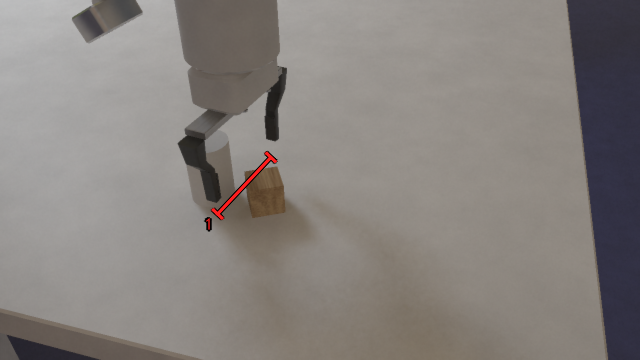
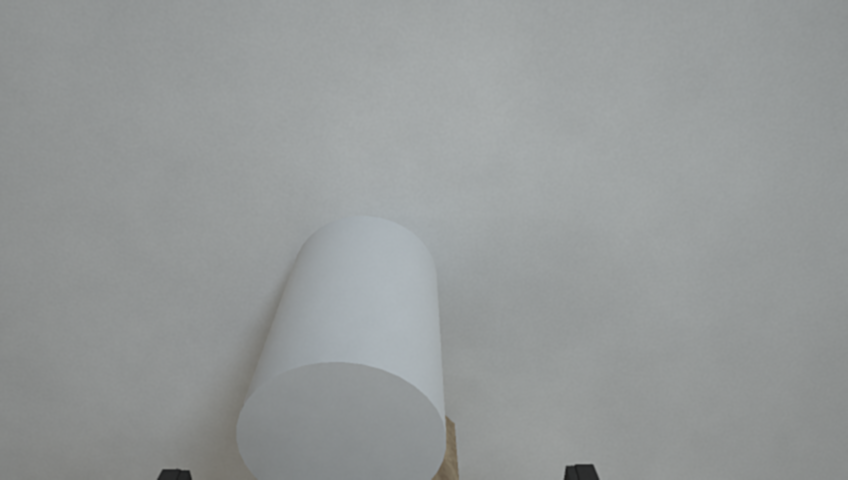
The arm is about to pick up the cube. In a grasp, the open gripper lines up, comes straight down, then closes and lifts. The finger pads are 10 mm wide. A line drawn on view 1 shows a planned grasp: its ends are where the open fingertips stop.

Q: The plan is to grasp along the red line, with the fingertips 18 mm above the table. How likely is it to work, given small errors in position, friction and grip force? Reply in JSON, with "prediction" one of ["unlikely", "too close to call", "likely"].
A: {"prediction": "unlikely"}
